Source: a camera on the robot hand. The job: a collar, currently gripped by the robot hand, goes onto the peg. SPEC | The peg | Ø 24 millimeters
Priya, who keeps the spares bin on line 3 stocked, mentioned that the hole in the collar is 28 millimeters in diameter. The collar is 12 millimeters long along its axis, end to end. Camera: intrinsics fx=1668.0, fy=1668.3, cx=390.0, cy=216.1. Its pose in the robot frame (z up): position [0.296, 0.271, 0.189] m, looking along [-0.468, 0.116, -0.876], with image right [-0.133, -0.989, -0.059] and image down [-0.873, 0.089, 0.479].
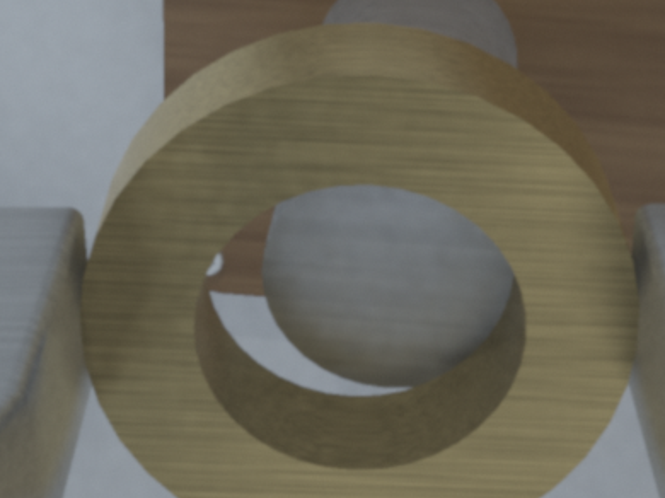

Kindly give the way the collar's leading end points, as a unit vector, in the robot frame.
[-0.01, 0.08, -1.00]
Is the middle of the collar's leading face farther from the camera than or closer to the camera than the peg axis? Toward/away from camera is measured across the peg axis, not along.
Closer
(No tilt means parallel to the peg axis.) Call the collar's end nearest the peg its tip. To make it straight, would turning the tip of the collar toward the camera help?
Yes
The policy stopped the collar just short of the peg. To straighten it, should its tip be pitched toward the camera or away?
Its tip should be pitched toward the camera.
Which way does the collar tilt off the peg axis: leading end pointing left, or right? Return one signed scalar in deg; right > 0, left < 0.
-4
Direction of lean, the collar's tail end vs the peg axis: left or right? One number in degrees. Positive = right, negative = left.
4
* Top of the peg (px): (390, 280)
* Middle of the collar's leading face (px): (360, 266)
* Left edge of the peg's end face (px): (262, 263)
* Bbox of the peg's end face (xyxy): [262, 165, 520, 387]
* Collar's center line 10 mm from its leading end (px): (360, 323)
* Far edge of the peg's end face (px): (376, 386)
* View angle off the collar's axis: 29°
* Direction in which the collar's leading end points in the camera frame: [-0.02, -0.46, 0.89]
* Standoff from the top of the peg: 2.0 mm
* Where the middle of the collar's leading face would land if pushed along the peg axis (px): (361, 254)
